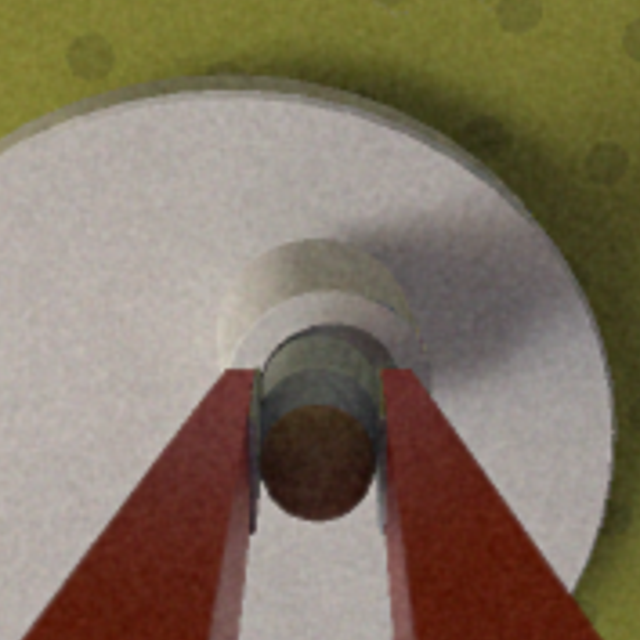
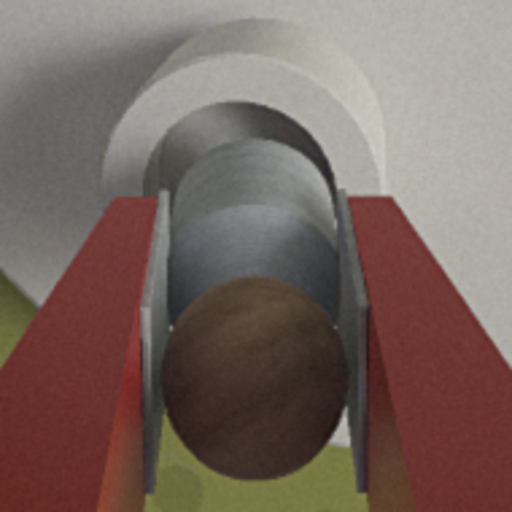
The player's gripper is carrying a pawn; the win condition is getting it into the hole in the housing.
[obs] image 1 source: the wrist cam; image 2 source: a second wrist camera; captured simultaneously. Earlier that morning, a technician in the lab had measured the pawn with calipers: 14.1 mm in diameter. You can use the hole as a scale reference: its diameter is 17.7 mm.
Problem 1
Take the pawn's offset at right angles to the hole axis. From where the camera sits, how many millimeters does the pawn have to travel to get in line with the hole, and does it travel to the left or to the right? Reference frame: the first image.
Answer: 1.2 mm, to the right

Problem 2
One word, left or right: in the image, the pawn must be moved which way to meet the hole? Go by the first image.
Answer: right

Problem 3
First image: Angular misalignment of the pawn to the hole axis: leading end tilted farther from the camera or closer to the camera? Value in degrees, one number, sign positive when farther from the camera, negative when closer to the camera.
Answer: 8

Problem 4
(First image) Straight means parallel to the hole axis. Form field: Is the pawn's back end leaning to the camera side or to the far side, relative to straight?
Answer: The back end leans 8° to the camera side.

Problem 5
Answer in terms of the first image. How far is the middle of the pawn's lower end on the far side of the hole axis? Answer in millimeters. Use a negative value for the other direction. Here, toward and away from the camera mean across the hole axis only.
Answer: -1.0

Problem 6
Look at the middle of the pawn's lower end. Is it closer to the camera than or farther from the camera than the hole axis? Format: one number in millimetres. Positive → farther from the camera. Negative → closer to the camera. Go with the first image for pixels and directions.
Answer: -1.0

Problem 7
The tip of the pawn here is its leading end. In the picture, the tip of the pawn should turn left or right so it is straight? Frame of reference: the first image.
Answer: left

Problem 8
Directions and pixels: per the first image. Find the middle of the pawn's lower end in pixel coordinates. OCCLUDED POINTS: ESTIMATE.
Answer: (318, 388)

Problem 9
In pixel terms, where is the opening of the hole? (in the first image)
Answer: (328, 389)

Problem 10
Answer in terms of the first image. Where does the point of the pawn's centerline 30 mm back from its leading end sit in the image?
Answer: (317, 483)

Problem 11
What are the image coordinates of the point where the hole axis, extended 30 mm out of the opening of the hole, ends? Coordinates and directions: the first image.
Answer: (361, 512)

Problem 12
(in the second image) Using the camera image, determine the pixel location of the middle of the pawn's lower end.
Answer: (252, 211)

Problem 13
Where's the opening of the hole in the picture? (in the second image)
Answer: (239, 198)

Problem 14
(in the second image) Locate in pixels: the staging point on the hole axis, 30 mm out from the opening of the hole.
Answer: (180, 354)

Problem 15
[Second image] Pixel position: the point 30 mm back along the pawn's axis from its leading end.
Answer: (255, 430)

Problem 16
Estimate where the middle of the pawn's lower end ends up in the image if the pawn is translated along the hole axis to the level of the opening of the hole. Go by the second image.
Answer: (254, 207)

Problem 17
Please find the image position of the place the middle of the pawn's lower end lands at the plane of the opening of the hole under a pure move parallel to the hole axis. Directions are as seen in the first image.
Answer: (317, 384)
